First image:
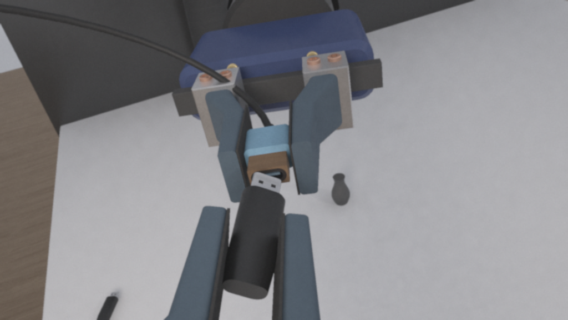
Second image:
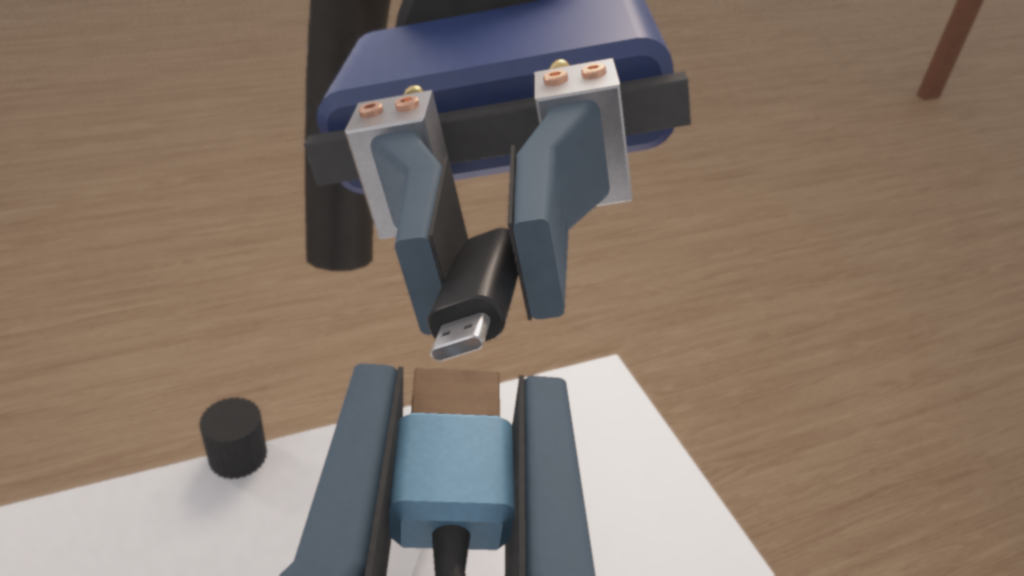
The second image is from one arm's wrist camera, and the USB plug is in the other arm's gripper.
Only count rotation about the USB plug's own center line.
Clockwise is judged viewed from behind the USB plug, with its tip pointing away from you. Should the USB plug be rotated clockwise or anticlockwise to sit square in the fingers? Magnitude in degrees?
anticlockwise, 14°
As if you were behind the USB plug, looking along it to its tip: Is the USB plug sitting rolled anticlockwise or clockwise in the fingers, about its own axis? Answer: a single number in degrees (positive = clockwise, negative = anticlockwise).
+14
